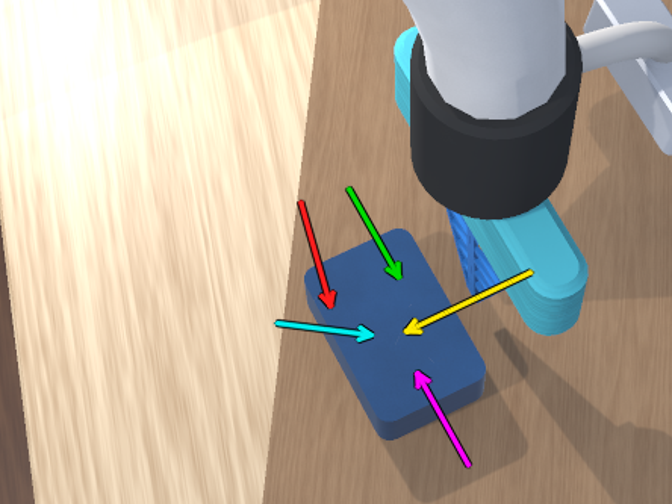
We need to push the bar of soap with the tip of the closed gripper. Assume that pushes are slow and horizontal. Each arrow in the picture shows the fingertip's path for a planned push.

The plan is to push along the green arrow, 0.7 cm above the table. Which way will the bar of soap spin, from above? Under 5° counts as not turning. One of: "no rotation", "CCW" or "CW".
CW
